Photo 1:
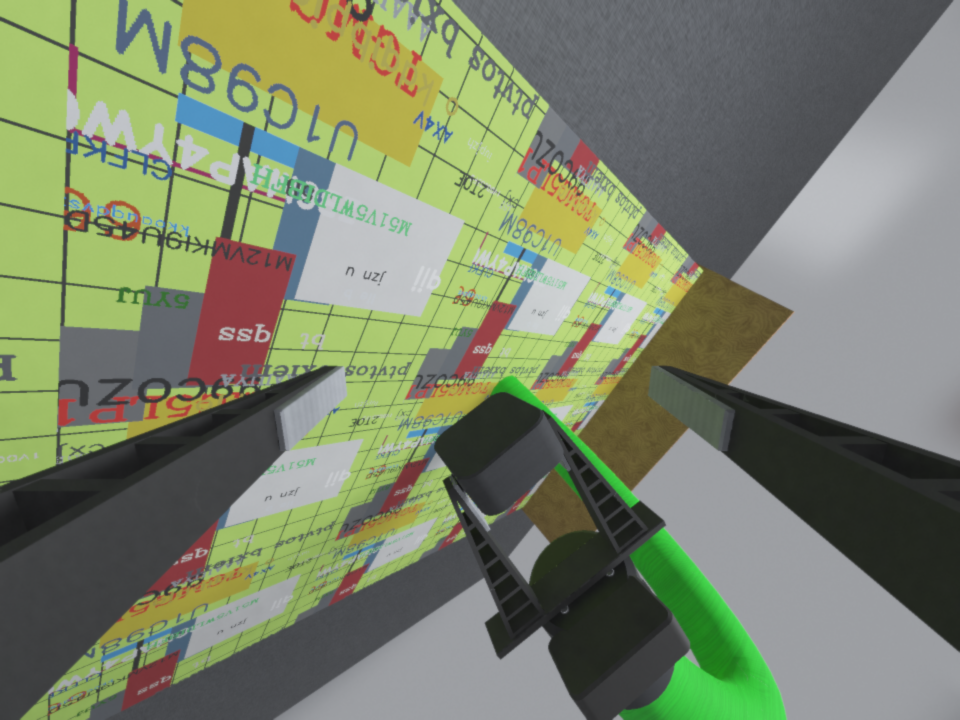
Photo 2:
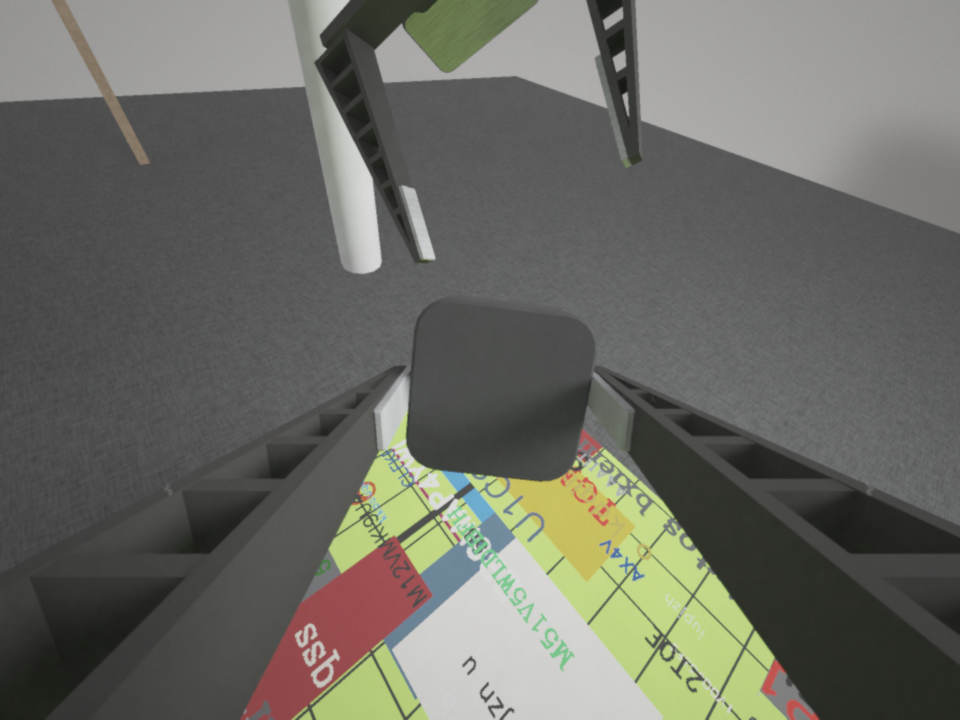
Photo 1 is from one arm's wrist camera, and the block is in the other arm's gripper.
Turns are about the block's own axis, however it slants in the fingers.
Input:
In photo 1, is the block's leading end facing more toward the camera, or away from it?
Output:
toward
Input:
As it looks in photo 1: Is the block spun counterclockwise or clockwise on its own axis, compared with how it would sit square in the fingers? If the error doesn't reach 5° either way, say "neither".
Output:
counterclockwise
